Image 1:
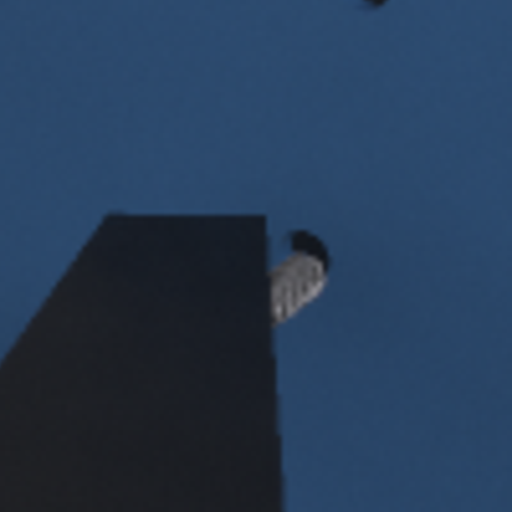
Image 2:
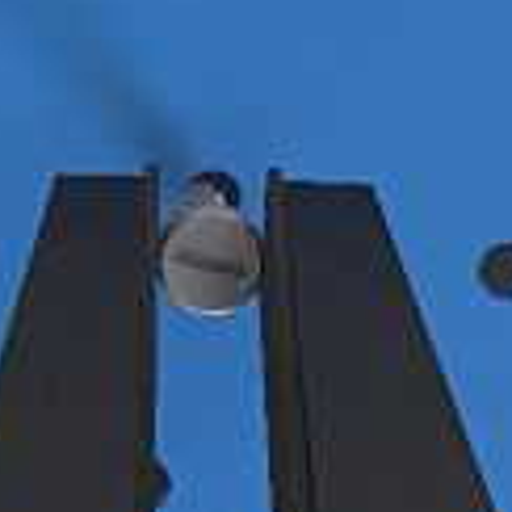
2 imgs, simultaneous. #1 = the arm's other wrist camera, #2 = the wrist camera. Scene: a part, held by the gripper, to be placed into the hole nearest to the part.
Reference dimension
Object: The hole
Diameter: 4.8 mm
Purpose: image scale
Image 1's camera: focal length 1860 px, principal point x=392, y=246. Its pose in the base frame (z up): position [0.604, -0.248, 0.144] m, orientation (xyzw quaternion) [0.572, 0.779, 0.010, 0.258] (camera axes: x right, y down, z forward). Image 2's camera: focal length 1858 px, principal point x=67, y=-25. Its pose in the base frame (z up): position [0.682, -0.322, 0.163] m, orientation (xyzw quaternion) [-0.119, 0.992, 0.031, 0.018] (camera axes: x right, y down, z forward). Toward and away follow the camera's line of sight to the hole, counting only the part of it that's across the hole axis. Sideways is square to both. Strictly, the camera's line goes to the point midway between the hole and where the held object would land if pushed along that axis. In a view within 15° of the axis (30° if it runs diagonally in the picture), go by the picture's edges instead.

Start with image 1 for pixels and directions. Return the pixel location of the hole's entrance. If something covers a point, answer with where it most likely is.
x=303, y=257
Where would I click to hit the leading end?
x=304, y=275
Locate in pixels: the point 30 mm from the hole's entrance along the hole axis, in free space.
x=118, y=393
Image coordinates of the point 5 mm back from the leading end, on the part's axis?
x=277, y=295
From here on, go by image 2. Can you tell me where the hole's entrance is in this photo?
x=213, y=198
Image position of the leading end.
x=200, y=208
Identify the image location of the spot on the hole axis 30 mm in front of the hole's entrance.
x=229, y=280
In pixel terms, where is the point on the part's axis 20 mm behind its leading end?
x=210, y=260
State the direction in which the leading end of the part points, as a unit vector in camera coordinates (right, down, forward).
[0.04, -0.06, 1.00]
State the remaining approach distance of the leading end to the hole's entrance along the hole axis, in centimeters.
0.1 cm
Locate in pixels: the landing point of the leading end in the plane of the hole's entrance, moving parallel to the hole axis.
x=200, y=206
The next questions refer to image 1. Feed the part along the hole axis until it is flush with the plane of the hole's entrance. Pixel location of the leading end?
x=310, y=271
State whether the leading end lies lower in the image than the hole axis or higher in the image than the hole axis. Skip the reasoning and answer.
lower
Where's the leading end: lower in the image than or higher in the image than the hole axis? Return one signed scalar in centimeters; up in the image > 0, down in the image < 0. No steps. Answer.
-0.1
